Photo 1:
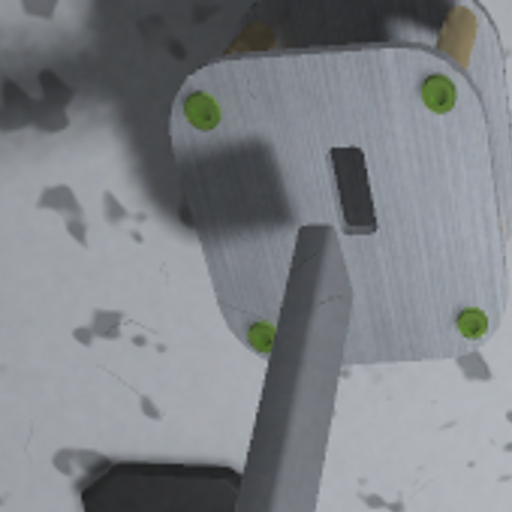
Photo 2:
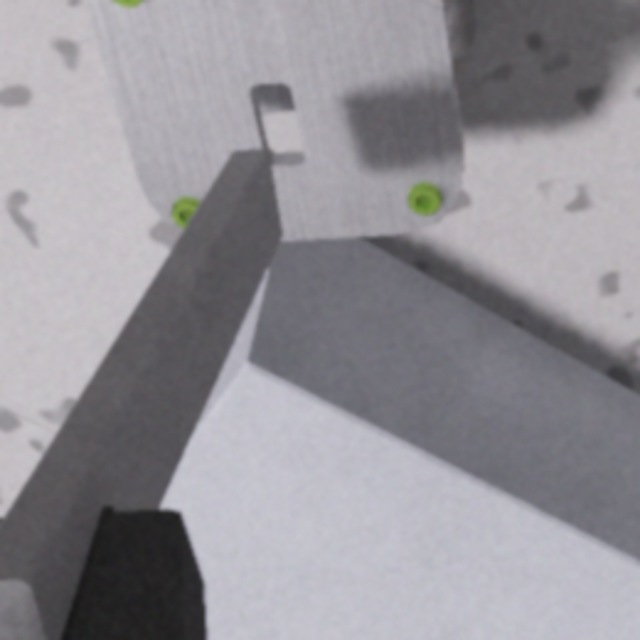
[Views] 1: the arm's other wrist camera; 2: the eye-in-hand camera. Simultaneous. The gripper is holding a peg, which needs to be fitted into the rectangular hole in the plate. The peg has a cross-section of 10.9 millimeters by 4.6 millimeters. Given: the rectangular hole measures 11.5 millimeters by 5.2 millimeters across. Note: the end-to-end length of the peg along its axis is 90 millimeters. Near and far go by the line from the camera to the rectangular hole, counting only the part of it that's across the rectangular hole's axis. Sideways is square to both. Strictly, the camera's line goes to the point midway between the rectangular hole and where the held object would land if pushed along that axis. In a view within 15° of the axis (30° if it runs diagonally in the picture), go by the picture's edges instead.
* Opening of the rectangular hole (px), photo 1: (351, 192)
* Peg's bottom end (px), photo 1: (327, 263)
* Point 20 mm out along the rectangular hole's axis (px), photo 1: (327, 249)
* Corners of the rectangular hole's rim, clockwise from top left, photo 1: (323, 148), (362, 145), (379, 233), (341, 236)
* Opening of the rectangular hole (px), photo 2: (277, 125)
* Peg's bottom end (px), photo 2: (256, 196)
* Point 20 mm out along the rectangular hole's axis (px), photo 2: (254, 213)
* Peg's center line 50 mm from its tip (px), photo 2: (157, 382)
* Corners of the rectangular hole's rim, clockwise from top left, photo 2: (247, 85), (289, 82), (306, 164), (266, 167)
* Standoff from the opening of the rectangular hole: 1.95 cm
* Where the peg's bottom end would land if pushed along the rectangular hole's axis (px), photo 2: (279, 111)
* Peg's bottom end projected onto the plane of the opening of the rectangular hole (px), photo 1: (350, 207)

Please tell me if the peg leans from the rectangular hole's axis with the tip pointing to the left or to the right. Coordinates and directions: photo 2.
Right

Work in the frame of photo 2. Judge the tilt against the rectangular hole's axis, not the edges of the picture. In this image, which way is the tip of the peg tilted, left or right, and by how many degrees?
Right, 4 degrees

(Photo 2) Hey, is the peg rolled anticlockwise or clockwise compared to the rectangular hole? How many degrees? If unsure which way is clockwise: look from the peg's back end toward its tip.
0°

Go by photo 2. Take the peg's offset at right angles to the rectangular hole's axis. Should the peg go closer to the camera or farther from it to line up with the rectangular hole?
Farther

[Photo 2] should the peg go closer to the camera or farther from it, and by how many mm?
farther from the camera, 2.1 mm

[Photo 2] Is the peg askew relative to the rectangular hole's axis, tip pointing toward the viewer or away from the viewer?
Away

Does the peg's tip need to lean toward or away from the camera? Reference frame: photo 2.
It needs to lean toward the camera.
